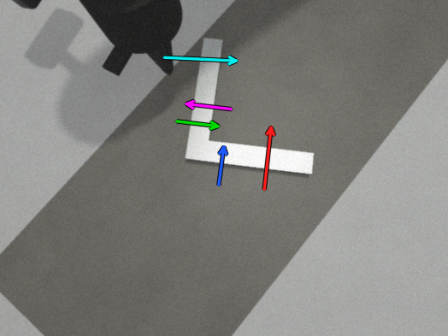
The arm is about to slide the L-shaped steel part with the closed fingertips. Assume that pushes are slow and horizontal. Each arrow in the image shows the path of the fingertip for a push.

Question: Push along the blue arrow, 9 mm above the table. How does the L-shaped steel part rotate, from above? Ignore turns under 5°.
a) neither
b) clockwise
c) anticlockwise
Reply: a

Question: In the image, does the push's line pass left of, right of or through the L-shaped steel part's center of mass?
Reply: Through it

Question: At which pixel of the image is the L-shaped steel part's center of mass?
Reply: [229, 125]

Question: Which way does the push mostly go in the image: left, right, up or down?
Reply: up

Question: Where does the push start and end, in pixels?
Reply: From [218, 184] to [223, 147]
